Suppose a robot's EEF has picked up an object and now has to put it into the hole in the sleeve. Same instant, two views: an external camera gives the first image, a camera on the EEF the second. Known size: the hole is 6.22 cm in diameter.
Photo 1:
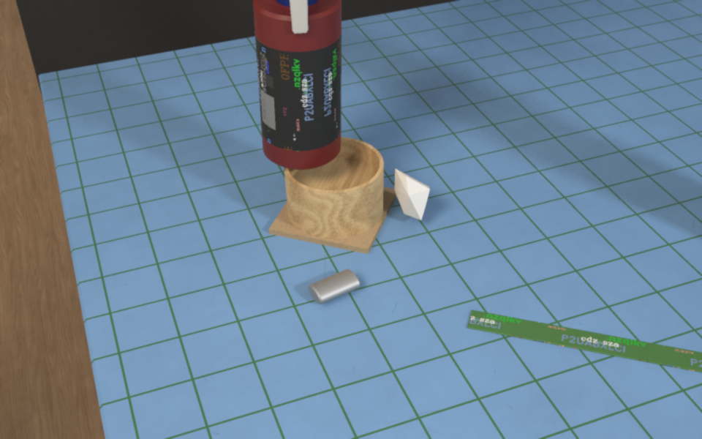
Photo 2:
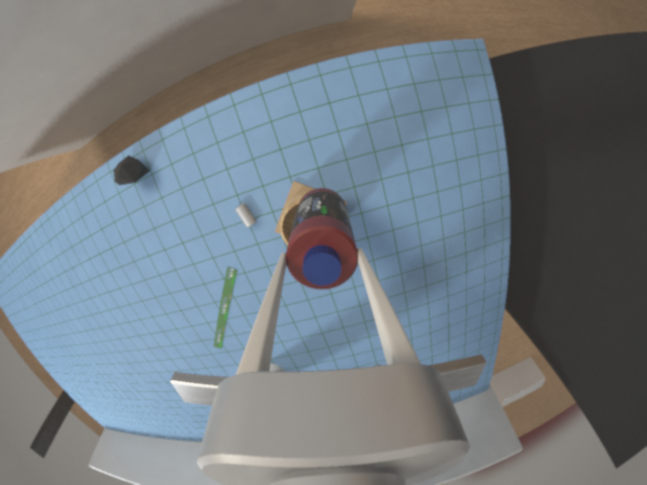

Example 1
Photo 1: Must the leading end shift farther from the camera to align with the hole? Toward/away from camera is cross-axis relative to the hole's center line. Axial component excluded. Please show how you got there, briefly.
Photo 1: leading end at [301, 148], hole at [333, 163]
Photo 2: leading end at [321, 211], hole at [309, 228]
Let g be the gap along the axis, d the offset away from photo 1's camera, and s the offset to the right in photo 1
s ≈ -21.2 mm
In photo 1 it looks 10.9 mm out along the axis: 0.83 g + 0.56 d + 0.01 s = 10.9
In photo 2 it looks 12.7 mm across the axis (right is positive): 1.0 d + 0.05 s = 12.7
Solving: g = 4.1 mm, d = 13.8 mm
=> No

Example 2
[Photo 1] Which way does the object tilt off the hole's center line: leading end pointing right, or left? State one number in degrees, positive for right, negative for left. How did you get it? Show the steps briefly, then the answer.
Leading end at [301, 148]
50 mm back along its center line: [299, 84]
If it were straight, that would be at [298, 83]
The difference has a component of 2.0 px right
At about 1.54 px/mm, that's 2.0 / 1.54 = 1.3 mm
Its back end leans asin(1.3 / 50) = 1° that way, so its leading end points left
=> -1

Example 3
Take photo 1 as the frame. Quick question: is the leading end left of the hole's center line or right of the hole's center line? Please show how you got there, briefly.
Leading end at [301, 148], hole at [333, 163]
Gap along the axis ≈ 4.2 mm
Pushed straight in, it lands at [302, 153]
Its miss has a component of 31.1 px left
Scale that way ≈ 1.47 px/mm
Offset = 31.1 / 1.47 = 21.2 mm
=> Left
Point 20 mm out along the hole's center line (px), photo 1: [332, 138]
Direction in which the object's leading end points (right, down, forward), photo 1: [-0.01, 0.77, 0.64]
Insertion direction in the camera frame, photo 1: [0.01, 0.79, 0.62]
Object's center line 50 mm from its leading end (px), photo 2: [321, 229]
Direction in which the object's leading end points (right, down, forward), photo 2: [0.00, -0.43, 0.90]
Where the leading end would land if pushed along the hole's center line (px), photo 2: [321, 210]

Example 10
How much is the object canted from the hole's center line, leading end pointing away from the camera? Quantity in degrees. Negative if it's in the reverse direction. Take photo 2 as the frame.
-1
